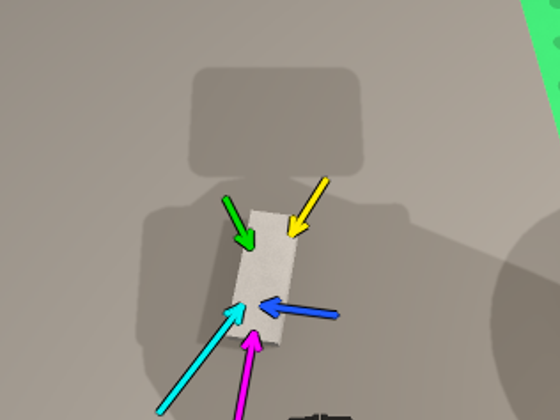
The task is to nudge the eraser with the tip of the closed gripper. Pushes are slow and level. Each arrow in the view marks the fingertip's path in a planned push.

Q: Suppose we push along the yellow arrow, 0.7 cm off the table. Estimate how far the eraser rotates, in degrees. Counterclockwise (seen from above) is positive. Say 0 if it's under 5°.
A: 0
